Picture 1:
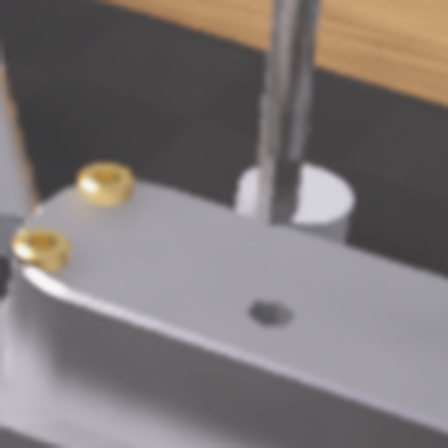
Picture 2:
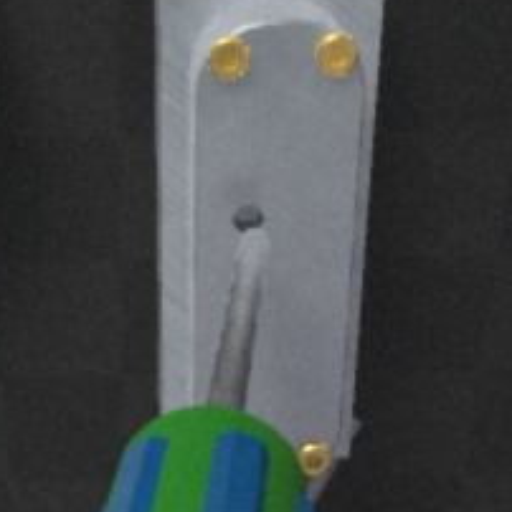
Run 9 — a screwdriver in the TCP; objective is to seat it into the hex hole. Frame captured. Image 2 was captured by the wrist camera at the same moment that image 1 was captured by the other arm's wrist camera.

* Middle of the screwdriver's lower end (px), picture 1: (276, 214)
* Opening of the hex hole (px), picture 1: (270, 313)
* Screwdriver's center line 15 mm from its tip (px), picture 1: (286, 111)
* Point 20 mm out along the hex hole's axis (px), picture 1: (294, 169)
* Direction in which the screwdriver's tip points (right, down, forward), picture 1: [0.02, 0.75, 0.66]
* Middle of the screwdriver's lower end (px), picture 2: (255, 239)
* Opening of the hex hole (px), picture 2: (248, 219)
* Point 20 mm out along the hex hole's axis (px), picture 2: (259, 260)
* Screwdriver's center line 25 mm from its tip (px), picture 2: (245, 296)
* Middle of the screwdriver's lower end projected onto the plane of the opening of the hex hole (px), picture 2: (248, 213)
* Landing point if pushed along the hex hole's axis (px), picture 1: (261, 310)
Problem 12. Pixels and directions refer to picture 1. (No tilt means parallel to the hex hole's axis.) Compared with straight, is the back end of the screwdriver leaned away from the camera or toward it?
Toward the camera
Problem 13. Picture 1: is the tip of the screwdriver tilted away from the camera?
yes
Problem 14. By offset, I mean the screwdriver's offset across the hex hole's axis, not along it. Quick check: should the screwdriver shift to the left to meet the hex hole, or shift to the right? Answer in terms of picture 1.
It should shift to the right.
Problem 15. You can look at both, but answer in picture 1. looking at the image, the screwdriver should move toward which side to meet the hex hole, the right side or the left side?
the right side
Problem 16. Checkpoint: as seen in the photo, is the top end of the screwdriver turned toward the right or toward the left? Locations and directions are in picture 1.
left
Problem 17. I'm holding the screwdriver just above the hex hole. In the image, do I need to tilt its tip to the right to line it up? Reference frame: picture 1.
No
